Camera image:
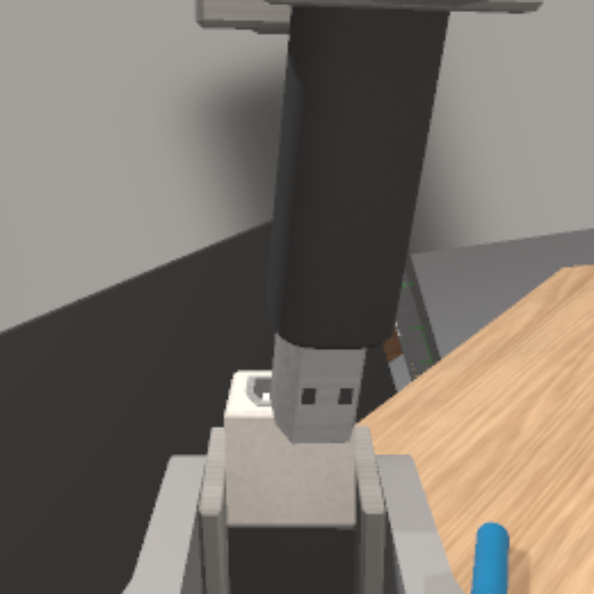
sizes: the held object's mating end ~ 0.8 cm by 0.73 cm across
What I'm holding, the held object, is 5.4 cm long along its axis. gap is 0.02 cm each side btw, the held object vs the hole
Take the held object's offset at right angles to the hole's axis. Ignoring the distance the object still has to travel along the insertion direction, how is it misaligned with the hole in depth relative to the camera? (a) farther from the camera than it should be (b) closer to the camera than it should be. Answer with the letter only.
b
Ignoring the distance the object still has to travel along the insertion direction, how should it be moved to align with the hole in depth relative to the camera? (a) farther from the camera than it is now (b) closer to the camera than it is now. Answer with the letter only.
a
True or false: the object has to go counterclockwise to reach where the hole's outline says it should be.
False.
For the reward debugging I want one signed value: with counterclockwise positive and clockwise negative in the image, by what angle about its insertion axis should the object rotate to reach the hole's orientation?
-10°
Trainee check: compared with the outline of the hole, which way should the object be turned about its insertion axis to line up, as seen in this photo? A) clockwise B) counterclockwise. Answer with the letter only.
A
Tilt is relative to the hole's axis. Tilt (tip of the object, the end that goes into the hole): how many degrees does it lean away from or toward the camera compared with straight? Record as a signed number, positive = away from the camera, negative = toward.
14°
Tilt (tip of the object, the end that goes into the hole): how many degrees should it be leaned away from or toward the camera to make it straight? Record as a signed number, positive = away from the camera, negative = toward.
-14°
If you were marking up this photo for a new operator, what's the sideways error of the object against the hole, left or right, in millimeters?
Right, 2.5 mm
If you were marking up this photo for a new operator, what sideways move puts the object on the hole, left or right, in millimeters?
Left, 2.5 mm
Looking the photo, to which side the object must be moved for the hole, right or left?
Left
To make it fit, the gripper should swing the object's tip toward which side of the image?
Right
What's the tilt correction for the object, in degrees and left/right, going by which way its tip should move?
6° right
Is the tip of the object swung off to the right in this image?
No.
